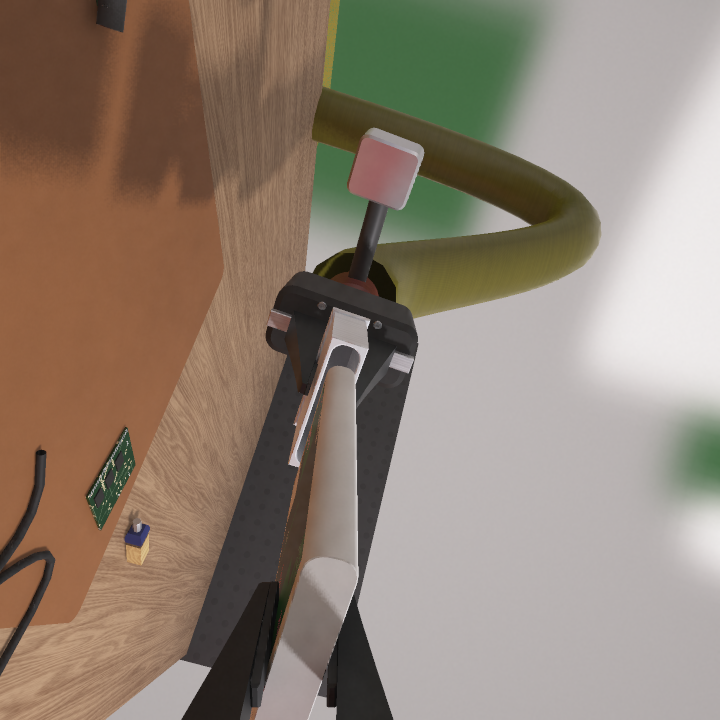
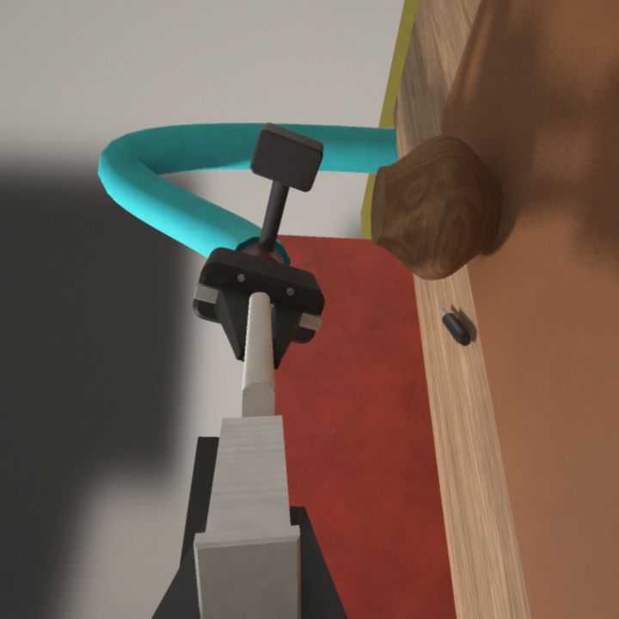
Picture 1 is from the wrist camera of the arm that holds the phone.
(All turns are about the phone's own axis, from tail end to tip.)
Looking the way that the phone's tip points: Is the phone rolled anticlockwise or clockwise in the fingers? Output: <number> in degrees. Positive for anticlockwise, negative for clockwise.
-15
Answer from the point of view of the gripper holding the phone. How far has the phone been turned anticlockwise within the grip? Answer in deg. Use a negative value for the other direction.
-15
